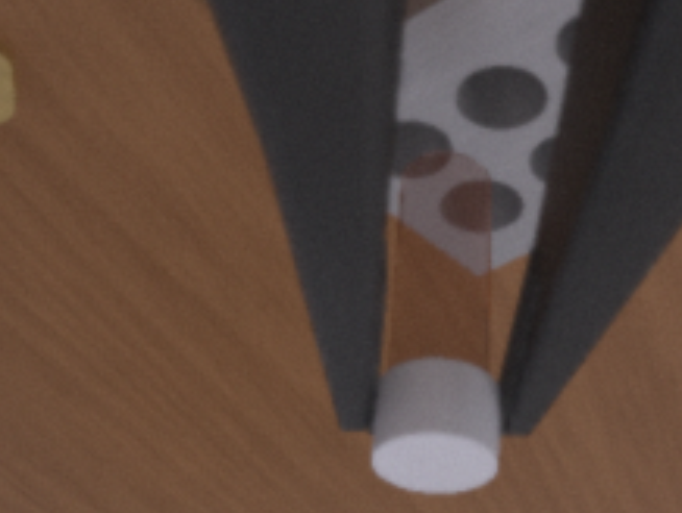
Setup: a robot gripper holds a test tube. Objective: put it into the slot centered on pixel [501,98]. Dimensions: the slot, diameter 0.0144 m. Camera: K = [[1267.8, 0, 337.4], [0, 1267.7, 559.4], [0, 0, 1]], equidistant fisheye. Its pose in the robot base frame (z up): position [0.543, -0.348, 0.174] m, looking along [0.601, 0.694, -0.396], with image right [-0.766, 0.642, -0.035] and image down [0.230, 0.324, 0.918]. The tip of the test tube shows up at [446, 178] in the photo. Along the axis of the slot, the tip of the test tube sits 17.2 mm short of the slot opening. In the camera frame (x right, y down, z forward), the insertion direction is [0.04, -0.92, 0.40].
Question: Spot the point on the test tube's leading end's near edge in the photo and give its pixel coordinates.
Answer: [444, 151]
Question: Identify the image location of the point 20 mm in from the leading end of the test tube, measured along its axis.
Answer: [442, 288]
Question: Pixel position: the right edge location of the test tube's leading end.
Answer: [487, 178]
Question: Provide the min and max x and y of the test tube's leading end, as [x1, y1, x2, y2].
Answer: [405, 151, 487, 204]
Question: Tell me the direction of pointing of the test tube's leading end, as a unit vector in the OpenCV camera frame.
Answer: [0.07, -0.91, 0.40]
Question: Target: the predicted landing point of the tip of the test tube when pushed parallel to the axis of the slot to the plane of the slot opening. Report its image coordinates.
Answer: [444, 95]
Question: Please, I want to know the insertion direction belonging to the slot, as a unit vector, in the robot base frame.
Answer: [0.00, 0.00, -1.00]
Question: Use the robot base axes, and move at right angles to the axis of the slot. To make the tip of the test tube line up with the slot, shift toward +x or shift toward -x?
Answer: -x
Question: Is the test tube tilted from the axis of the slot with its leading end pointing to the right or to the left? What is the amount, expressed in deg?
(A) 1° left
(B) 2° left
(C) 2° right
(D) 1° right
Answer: C
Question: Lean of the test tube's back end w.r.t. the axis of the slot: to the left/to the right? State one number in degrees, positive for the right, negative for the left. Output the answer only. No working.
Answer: -2
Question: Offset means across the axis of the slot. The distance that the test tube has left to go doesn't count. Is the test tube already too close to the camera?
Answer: Yes
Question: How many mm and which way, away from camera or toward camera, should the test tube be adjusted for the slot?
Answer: 1.1 mm away from the camera.
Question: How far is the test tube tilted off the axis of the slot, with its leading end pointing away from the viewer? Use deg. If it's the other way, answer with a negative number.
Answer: 0
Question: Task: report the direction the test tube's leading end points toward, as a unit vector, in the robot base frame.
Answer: [-0.03, 0.03, -1.00]
